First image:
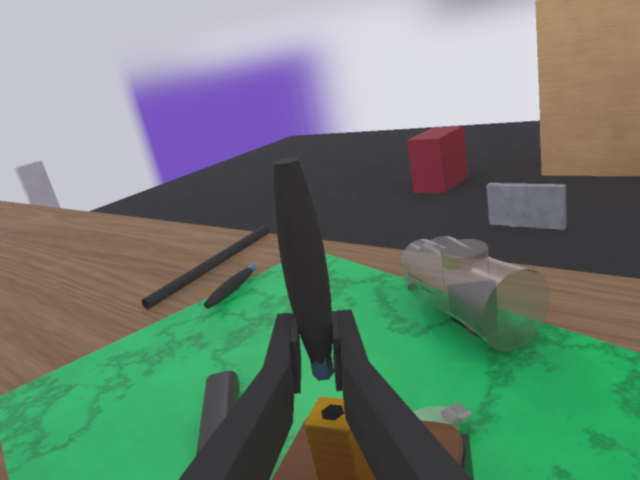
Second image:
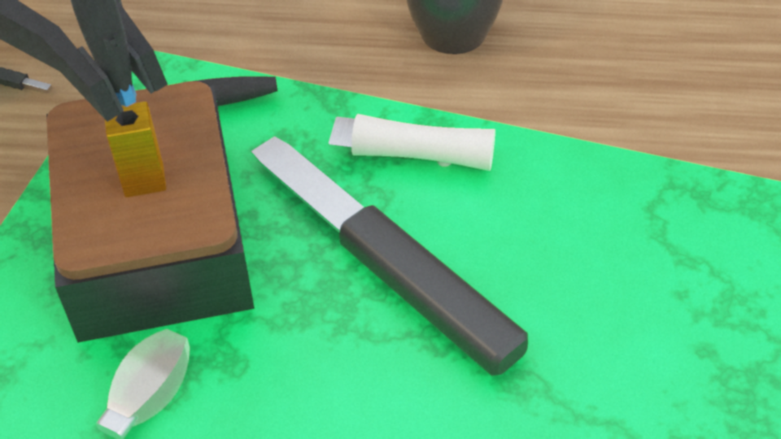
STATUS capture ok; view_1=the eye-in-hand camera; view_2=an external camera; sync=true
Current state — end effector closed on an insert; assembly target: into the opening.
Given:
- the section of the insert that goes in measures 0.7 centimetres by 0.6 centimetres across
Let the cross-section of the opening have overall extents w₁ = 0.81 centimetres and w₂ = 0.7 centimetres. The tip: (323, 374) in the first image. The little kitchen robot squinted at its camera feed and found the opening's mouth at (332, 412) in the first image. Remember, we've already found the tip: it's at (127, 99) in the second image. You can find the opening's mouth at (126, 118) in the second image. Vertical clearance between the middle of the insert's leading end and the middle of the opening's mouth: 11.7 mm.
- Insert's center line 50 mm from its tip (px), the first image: (297, 228)
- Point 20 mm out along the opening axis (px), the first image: (320, 359)
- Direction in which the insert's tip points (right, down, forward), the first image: [0.15, 0.92, 0.37]
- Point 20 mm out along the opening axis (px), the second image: (115, 74)
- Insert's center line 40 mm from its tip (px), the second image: (95, 7)
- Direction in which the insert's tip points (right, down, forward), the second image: [0.07, 0.63, 0.78]
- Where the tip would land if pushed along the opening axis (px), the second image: (133, 124)
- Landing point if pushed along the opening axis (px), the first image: (330, 404)

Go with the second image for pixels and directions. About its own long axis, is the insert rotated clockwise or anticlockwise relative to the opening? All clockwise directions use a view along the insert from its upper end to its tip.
Anticlockwise

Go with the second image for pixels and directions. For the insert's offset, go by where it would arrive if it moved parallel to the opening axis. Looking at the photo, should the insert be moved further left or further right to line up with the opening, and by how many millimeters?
Further left, 2 mm

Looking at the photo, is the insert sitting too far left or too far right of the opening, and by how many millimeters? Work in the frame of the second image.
Too far right, 2 mm

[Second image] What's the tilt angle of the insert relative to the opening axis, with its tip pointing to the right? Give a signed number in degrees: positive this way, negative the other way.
+3

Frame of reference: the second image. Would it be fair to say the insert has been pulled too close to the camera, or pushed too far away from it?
pulled

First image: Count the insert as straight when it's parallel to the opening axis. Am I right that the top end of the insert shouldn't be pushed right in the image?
Yes

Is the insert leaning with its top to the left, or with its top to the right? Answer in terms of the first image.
Top to the right
